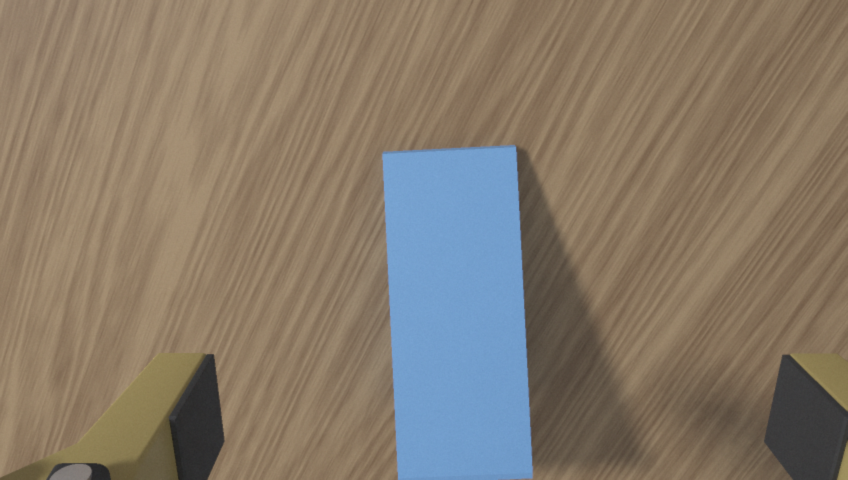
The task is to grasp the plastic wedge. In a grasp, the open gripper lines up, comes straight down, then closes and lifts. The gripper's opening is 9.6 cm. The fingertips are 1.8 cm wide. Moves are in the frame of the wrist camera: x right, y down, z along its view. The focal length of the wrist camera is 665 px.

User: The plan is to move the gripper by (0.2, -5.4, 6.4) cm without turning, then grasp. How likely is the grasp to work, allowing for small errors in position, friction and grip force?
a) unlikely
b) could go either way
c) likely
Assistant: a

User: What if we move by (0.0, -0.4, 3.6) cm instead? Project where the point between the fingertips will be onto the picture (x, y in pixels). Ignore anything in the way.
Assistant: (478, 343)

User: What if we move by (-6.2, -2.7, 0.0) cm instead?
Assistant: (141, 244)
